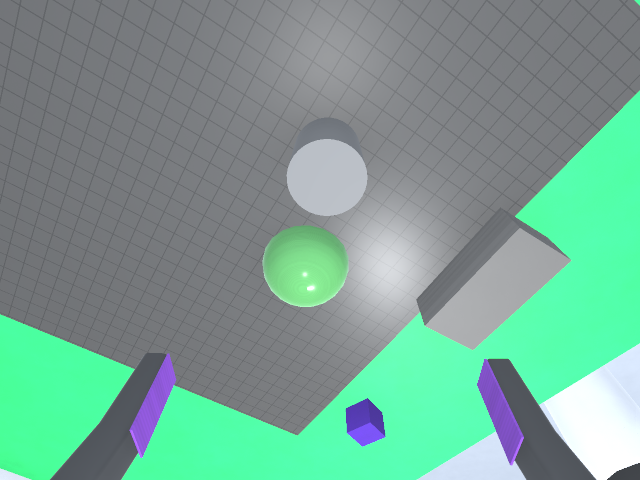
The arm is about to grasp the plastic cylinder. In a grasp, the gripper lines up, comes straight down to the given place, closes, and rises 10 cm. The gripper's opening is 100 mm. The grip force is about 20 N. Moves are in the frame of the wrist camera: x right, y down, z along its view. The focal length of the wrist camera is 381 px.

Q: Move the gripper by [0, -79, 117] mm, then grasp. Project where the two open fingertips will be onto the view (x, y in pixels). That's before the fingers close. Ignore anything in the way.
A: [244, 180] and [402, 181]

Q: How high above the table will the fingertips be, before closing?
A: 21 mm

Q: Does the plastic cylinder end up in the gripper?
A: Yes
